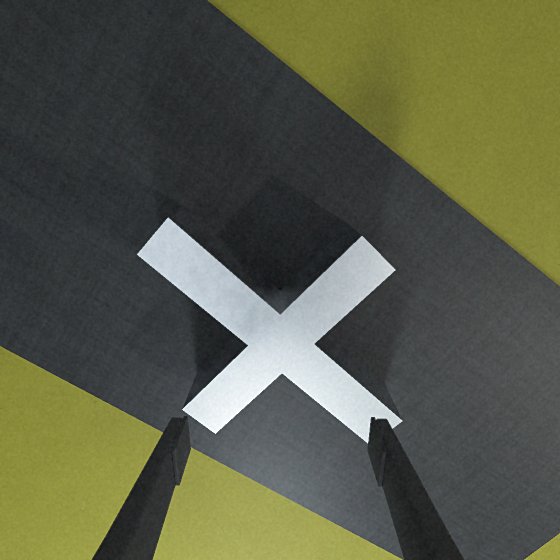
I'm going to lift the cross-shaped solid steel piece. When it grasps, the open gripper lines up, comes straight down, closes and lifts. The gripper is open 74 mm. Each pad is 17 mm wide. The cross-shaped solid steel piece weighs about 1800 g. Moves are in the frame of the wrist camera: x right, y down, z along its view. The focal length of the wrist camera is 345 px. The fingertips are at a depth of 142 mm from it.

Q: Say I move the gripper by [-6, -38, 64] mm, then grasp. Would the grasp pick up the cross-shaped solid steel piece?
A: Yes

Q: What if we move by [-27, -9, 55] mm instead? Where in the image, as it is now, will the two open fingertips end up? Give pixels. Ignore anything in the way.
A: [168, 374] and [297, 375]

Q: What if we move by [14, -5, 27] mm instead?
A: [233, 398] and [384, 398]

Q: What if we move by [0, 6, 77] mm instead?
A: [221, 388] and [337, 388]

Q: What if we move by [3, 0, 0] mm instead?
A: [197, 432] and [377, 433]

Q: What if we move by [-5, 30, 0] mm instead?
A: [176, 504] and [355, 505]

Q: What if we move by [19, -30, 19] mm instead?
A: [240, 350] and [398, 351]
